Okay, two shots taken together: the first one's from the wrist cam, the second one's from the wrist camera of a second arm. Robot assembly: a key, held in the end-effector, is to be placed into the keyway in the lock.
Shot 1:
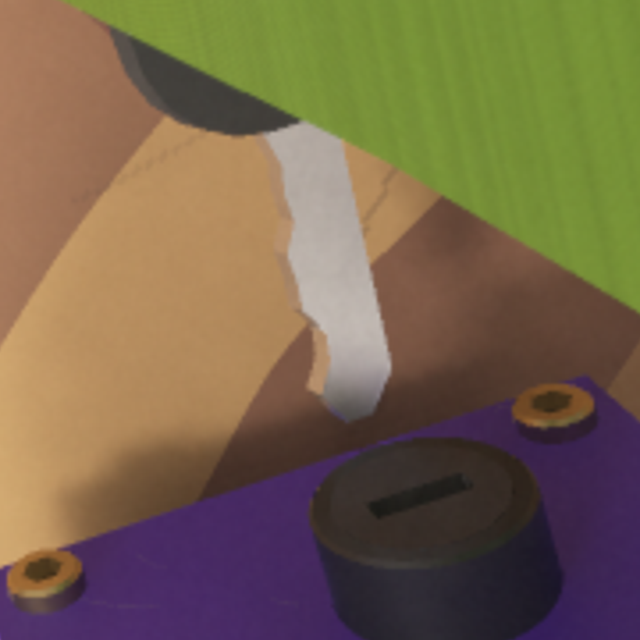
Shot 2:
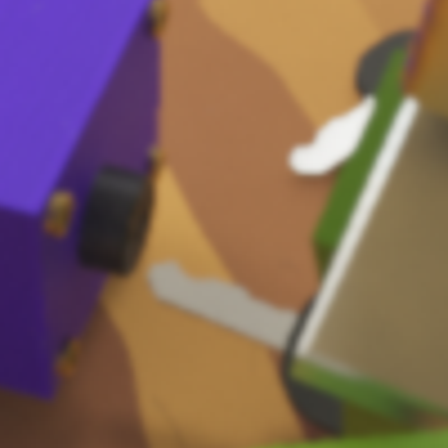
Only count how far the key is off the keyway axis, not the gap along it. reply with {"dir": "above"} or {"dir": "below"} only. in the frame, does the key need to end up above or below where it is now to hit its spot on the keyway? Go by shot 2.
{"dir": "above"}

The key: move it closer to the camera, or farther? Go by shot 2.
Closer

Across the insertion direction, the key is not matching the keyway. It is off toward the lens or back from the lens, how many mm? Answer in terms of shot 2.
Back from the lens, 8.9 mm.

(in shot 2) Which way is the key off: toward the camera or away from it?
Away from the camera, 8.9 mm.

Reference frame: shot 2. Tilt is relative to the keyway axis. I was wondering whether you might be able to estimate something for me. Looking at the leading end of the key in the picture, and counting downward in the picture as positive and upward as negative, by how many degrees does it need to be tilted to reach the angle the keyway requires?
+8°

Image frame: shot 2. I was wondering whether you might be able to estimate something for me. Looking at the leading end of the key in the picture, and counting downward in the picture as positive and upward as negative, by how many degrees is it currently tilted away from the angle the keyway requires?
-8°

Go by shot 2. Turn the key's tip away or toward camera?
away

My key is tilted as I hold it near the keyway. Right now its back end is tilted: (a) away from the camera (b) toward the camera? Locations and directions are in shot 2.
a
